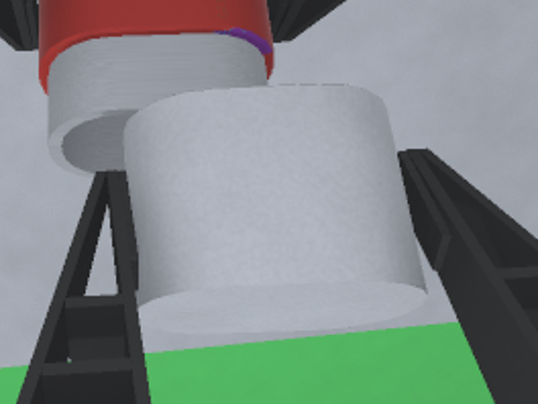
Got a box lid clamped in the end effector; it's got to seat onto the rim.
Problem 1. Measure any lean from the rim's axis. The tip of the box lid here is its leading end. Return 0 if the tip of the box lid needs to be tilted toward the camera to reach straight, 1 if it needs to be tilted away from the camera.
1

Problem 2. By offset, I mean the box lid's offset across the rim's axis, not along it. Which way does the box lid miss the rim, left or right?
right

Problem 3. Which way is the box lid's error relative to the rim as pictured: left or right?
Right

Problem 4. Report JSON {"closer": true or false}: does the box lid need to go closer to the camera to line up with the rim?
{"closer": false}

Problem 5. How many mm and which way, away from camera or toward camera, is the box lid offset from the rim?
6 mm toward the camera.
